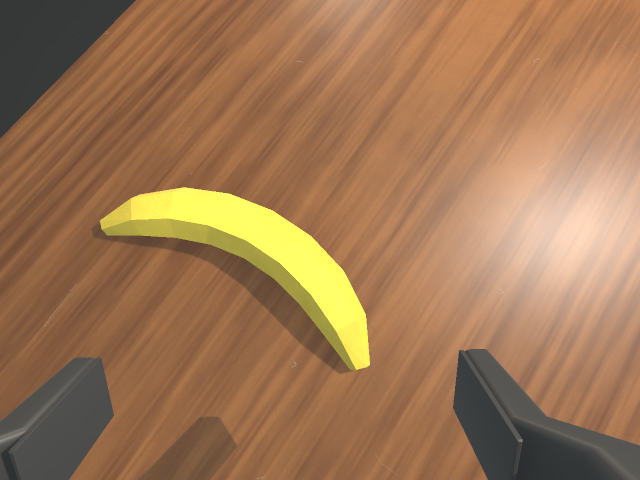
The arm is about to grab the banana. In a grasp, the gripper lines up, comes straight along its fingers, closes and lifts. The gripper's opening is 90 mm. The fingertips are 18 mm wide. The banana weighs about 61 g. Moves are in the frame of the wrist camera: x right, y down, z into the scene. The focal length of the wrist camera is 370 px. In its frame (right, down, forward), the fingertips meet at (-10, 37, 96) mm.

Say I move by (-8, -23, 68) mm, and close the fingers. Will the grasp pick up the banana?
No
